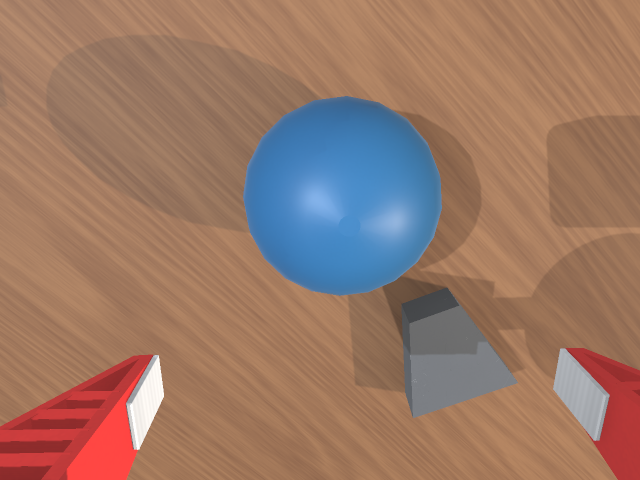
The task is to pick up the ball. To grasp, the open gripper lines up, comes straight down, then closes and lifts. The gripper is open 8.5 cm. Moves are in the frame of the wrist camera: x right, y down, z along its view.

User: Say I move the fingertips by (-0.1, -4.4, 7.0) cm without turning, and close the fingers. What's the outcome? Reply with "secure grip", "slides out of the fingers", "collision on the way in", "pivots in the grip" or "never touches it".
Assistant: secure grip

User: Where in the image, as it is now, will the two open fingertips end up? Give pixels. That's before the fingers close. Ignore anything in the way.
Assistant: (223, 197) and (456, 194)
